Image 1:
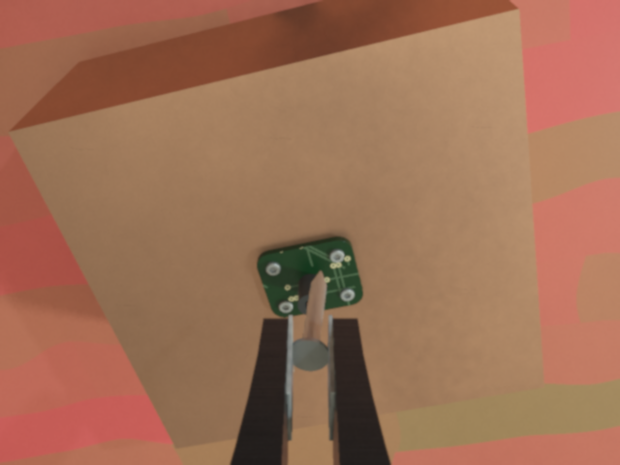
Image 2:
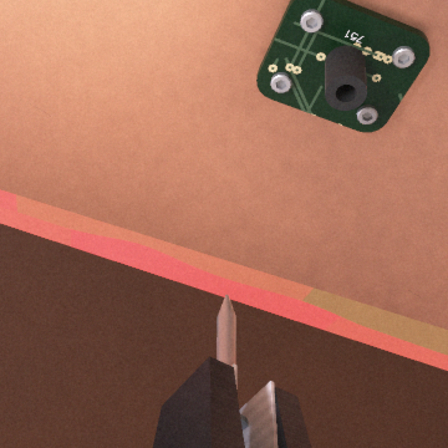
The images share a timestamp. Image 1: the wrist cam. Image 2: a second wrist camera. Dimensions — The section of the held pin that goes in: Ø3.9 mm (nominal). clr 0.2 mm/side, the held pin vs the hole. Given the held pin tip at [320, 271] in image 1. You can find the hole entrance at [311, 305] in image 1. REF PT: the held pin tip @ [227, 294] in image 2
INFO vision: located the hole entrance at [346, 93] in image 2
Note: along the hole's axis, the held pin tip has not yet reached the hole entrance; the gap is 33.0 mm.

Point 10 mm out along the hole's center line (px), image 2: [346, 122]
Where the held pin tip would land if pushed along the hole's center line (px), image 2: [239, 191]
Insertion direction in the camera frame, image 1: [0.00, -0.53, 0.85]
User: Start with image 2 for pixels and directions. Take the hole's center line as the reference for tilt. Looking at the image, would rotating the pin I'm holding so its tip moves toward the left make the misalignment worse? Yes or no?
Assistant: Yes
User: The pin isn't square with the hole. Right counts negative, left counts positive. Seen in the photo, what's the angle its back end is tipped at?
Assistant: -4°
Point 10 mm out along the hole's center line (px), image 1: [311, 325]
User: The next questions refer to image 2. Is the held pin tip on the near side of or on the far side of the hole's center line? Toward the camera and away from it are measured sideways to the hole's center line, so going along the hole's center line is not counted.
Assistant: Far side
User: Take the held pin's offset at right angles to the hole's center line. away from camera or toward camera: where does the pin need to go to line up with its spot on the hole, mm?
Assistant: toward camera, 29 mm
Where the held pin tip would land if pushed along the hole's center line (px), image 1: [319, 207]
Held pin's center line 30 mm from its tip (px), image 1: [309, 353]
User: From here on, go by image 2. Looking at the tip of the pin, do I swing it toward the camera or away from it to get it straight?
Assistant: Away
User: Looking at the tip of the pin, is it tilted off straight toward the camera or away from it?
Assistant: Toward
